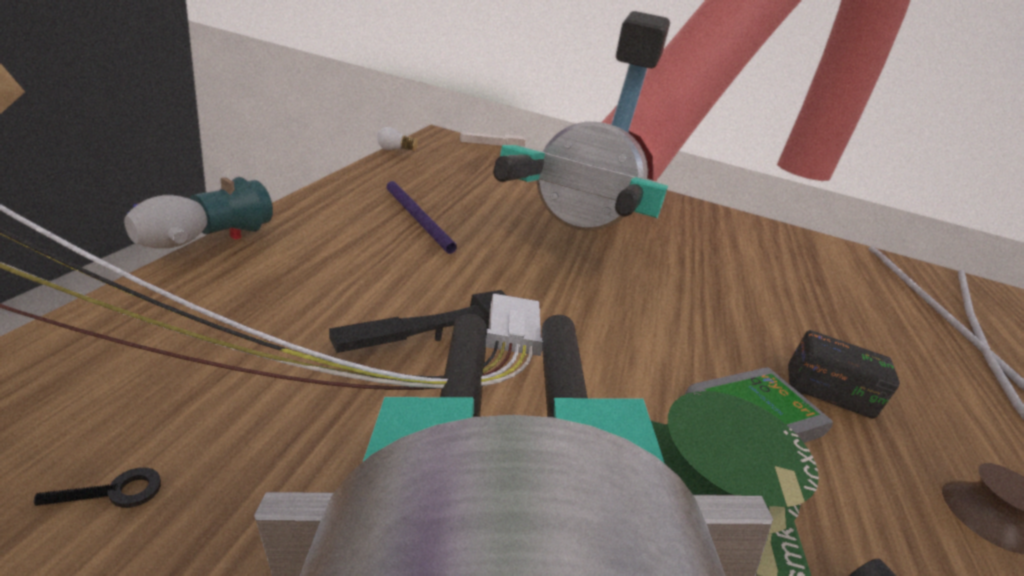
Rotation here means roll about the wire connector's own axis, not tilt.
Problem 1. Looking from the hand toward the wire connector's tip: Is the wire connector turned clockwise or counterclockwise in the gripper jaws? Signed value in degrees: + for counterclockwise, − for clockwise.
-11
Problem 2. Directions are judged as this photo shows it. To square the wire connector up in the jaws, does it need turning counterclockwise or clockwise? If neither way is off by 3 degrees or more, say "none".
Counterclockwise
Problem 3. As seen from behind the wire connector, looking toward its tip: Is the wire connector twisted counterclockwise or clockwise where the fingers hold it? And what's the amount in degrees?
Clockwise, 11 degrees
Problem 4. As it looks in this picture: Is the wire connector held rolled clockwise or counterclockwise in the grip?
Clockwise
